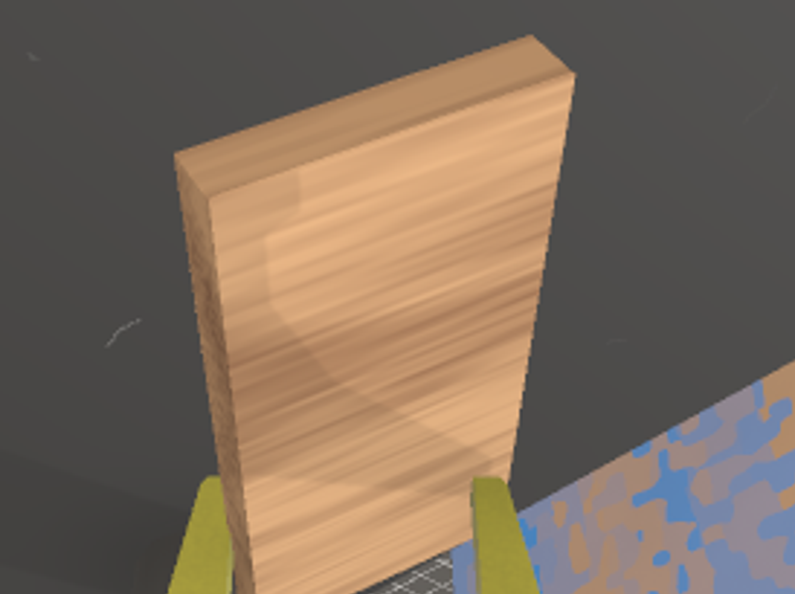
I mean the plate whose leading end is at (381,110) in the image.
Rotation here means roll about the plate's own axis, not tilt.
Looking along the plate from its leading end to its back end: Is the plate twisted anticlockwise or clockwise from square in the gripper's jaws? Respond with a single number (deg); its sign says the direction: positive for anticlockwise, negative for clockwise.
29
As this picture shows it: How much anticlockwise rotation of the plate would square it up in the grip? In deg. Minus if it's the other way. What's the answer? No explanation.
-29
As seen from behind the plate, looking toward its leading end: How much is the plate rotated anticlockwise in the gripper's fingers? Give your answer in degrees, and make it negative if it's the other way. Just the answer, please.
-29
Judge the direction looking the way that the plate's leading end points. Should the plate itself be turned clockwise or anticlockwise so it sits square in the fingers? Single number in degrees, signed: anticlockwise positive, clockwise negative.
29
